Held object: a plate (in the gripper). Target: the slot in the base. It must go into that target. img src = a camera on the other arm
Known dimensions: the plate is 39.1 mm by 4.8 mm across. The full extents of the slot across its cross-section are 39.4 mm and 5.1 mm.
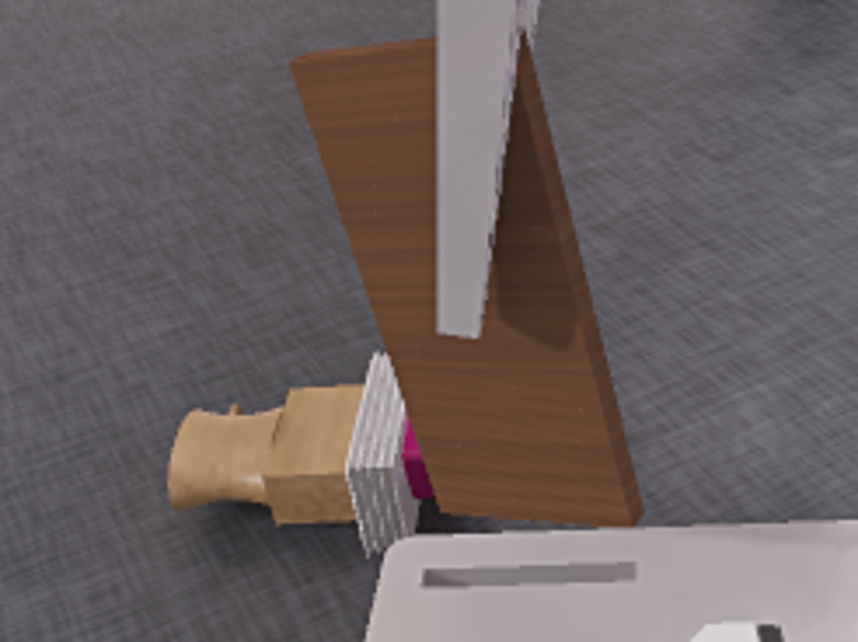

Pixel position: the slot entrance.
[529, 575]

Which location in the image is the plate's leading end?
[540, 513]

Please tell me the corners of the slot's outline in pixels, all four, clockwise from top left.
[423, 569], [637, 561], [637, 581], [419, 588]

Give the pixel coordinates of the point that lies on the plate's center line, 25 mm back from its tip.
[502, 387]

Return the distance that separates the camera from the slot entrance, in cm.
24.1 cm

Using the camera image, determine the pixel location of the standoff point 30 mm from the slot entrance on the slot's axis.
[510, 445]

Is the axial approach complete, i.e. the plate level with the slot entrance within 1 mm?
No

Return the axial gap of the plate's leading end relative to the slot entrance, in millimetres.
16

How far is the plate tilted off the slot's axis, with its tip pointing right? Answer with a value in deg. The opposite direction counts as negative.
+8

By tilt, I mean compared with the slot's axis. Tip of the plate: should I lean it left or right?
Left.

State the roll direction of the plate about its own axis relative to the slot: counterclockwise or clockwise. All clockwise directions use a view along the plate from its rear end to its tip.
Clockwise

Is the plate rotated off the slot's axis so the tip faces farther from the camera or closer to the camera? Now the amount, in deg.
10 degrees closer

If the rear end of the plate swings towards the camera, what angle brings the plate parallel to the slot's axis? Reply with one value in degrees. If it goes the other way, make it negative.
+10

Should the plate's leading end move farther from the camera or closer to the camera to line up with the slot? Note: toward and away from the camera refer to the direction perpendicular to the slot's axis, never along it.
Farther

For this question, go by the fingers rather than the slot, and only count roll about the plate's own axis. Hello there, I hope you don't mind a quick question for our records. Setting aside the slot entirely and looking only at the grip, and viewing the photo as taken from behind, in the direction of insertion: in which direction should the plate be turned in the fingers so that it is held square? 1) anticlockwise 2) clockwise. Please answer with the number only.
1

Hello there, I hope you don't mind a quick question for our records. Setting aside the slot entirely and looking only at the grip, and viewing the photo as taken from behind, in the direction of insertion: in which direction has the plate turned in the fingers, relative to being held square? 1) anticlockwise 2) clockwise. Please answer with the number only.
2
